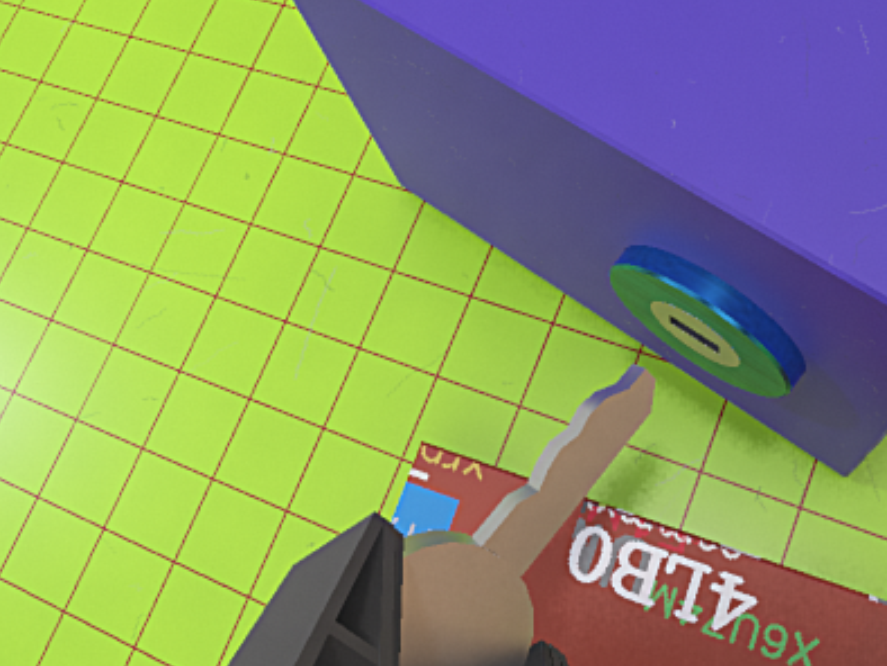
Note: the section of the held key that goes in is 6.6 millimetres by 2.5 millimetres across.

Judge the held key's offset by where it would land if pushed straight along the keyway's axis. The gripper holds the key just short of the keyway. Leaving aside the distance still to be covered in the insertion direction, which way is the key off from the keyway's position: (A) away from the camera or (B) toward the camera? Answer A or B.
B
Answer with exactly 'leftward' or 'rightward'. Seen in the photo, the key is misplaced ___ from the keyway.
leftward
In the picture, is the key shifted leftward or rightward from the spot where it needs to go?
It's shifted leftward.
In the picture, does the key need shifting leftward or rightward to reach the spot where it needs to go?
It needs shifting rightward.
